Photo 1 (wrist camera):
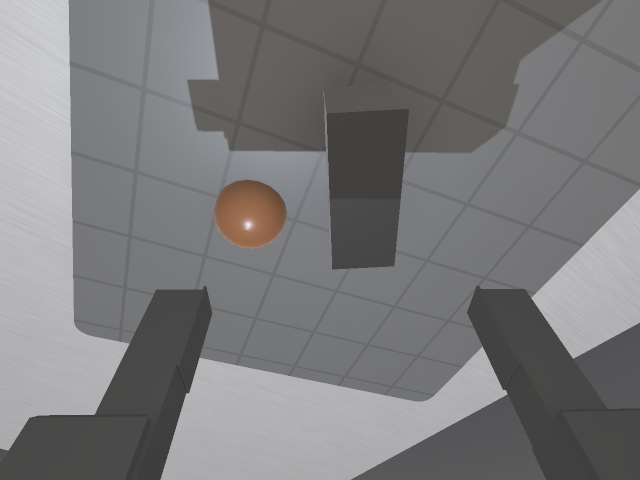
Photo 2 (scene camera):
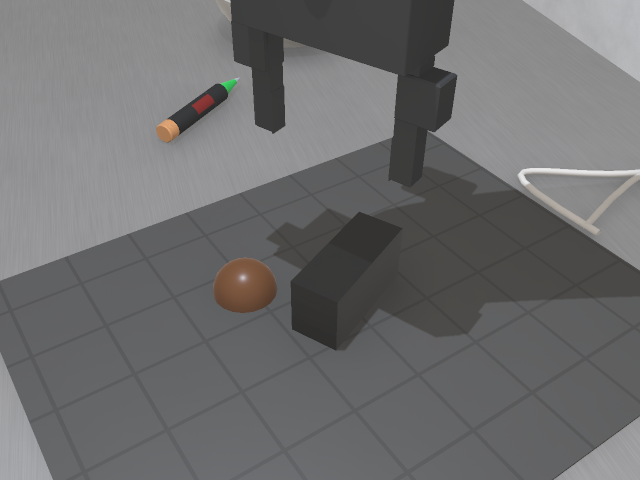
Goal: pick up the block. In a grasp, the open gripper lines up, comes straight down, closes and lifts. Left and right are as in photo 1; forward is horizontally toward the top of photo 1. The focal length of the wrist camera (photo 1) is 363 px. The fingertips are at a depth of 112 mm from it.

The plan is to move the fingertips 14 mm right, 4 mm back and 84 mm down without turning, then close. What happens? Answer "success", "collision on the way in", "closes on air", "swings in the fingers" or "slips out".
success

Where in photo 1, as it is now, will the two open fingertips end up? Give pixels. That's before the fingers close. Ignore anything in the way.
(277, 183) and (438, 184)
